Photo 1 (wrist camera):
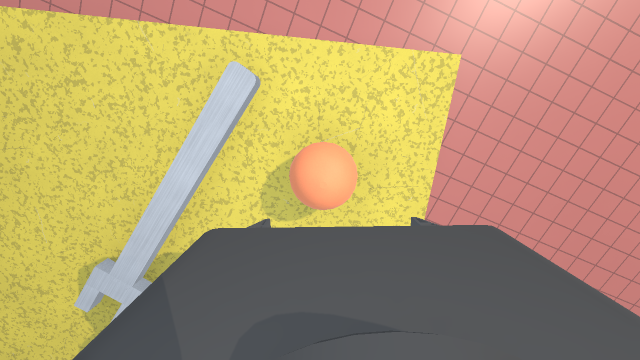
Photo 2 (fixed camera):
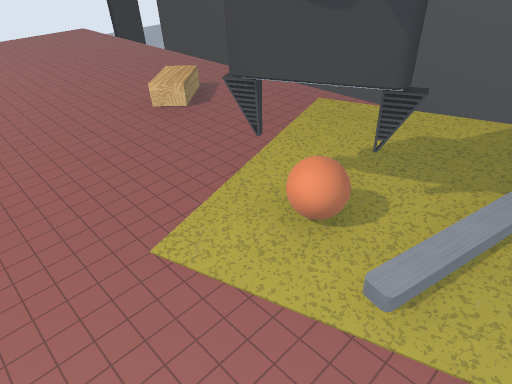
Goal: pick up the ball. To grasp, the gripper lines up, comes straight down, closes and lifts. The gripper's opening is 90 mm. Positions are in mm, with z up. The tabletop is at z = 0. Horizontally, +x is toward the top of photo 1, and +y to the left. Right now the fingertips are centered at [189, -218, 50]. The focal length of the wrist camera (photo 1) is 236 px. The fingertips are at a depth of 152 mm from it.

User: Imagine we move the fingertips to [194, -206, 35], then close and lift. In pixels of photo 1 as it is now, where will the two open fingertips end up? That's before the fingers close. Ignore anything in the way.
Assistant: [258, 208] and [387, 206]

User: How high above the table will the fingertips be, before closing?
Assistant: 35 mm

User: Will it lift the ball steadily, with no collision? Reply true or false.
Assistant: false

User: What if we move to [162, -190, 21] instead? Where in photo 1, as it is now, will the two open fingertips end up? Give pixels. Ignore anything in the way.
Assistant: [245, 238] and [359, 237]

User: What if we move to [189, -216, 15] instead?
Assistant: [278, 204] and [392, 202]

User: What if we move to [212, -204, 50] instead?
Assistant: [246, 188] and [391, 186]
